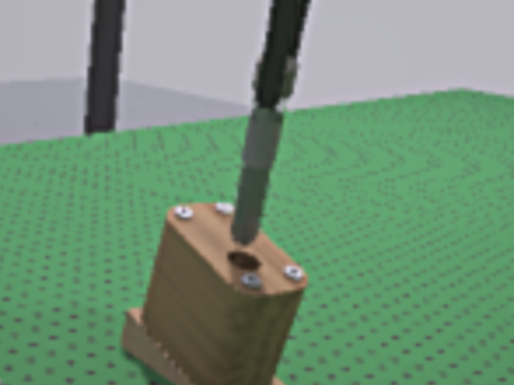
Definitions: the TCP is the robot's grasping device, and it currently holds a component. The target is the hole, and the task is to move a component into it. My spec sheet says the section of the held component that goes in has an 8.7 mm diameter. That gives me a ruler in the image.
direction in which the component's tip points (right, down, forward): [-0.21, 0.89, 0.41]

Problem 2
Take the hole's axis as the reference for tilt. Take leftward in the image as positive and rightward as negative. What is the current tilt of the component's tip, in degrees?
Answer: -5°

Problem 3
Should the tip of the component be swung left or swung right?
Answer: It should be swung left.

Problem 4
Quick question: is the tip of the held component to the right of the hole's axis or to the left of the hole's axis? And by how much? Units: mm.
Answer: left, 2 mm

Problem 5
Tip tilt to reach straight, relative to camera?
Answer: 7° toward the camera.
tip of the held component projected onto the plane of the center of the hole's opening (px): [240, 250]
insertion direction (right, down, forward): [-0.31, 0.91, 0.29]

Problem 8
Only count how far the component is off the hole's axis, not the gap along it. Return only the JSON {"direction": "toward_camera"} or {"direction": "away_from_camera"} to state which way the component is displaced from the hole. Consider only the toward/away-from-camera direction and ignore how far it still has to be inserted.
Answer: {"direction": "away_from_camera"}
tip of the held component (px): [241, 244]
